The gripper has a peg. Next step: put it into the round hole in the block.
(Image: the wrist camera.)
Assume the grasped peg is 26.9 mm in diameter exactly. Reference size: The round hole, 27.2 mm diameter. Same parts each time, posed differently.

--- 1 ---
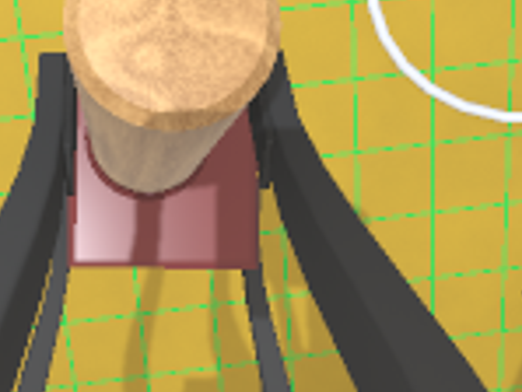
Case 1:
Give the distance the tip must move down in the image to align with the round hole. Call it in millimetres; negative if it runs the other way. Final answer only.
0.0
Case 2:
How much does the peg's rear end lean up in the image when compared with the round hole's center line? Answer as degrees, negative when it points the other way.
0
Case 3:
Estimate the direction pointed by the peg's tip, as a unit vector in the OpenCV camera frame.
[-0.06, 0.14, 0.99]
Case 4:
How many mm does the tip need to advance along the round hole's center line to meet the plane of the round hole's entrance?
Unclear from nearly end-on: about 0 to 17 mm. A side view would settle it.

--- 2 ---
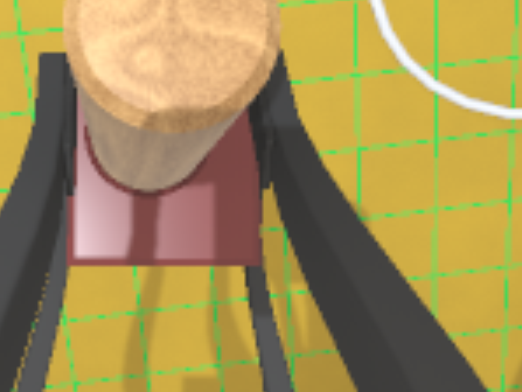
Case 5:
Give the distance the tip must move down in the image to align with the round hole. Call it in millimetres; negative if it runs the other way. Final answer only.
-0.1
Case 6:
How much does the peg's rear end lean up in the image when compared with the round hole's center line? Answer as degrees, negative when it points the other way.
0
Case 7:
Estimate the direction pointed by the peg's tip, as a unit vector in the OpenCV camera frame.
[-0.06, 0.14, 0.99]
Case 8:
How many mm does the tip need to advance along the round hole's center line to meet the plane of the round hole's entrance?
Unclear from nearly end-on: about 0 to 13 mm. A side view would settle it.

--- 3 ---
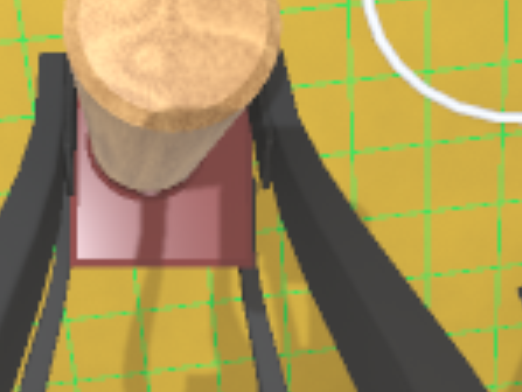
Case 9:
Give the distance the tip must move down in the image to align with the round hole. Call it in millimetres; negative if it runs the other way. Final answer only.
0.0
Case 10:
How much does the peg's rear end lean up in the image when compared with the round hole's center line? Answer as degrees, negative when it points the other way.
0
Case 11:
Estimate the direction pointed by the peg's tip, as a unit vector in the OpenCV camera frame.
[-0.06, 0.14, 0.99]
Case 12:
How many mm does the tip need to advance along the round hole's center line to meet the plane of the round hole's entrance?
Unclear from nearly end-on: about 0 to 26 mm. A side view would settle it.

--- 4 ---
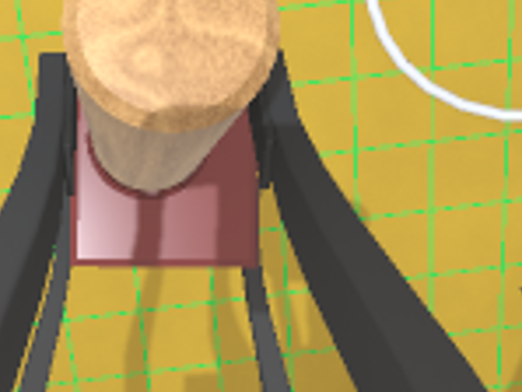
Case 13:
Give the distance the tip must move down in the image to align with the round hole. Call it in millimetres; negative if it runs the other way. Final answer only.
0.1
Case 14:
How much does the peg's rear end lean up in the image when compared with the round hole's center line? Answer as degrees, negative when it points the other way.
0
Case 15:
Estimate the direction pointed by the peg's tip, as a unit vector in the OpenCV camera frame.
[-0.05, 0.14, 0.99]
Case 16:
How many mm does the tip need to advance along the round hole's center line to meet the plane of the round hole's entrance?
Unclear from nearly end-on: about 0 to 20 mm. A side view would settle it.

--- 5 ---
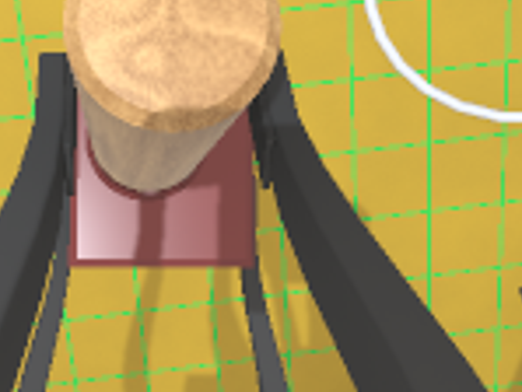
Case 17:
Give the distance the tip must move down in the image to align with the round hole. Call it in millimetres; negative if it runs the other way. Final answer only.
0.0
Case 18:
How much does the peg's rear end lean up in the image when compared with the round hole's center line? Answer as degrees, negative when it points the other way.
0
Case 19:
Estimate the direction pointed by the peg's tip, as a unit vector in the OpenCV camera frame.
[-0.06, 0.14, 0.99]
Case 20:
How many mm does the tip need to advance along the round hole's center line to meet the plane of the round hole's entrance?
Unclear from nearly end-on: about 0 to 23 mm. A side view would settle it.

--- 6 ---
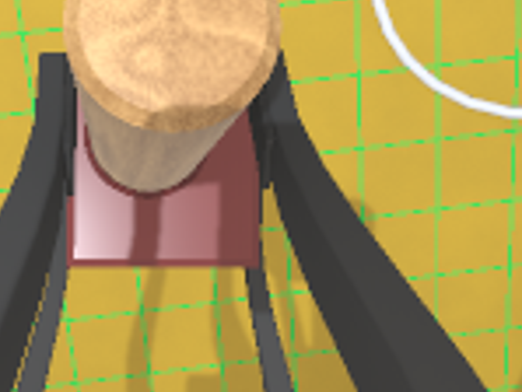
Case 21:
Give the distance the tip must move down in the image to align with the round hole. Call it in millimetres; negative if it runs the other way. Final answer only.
0.0
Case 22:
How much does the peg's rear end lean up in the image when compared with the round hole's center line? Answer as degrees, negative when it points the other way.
0
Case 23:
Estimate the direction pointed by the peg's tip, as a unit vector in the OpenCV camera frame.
[-0.06, 0.14, 0.99]
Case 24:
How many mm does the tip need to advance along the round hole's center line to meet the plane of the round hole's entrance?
Unclear from nearly end-on: about 0 to 13 mm. A side view would settle it.

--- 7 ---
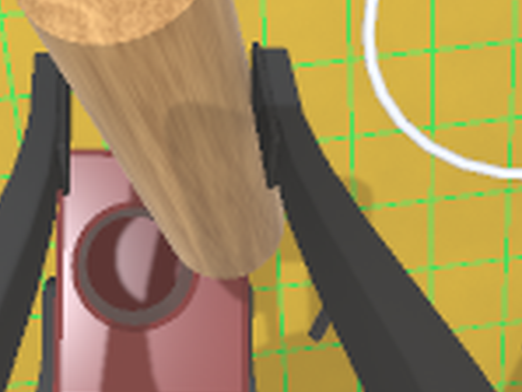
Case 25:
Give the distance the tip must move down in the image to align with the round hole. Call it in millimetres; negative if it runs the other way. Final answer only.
9.7
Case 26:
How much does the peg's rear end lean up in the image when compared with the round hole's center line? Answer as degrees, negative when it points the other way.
16
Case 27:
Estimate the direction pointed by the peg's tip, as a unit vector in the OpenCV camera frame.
[0.17, 0.40, 0.90]
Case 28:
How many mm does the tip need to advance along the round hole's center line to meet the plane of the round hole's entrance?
Unclear from nearly end-on: about 0 to 19 mm. A side view would settle it.
